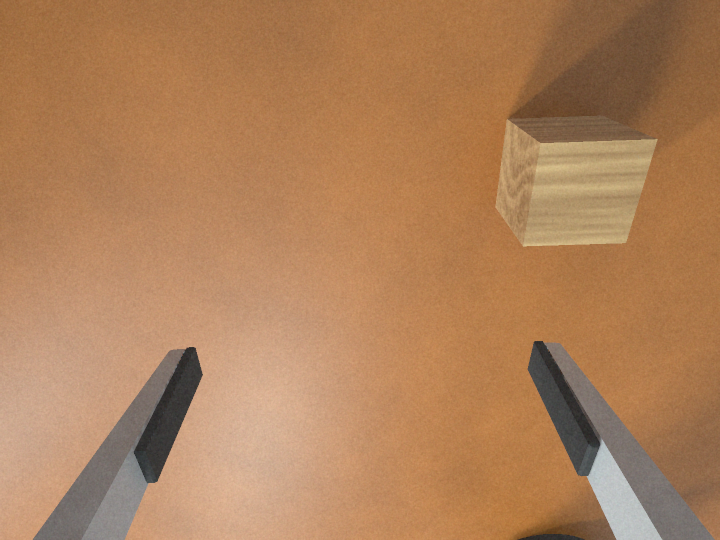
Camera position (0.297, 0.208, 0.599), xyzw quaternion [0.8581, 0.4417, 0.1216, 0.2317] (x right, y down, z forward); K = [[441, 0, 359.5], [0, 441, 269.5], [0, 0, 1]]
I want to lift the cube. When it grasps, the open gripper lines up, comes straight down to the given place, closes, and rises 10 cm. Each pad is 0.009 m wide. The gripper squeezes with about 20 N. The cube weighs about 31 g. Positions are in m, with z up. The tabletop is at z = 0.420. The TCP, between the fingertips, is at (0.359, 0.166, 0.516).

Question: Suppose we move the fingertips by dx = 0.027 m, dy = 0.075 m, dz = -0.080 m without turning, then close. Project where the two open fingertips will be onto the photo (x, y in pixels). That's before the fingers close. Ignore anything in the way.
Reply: (456, 174) and (671, 170)

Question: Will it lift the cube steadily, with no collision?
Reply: Yes
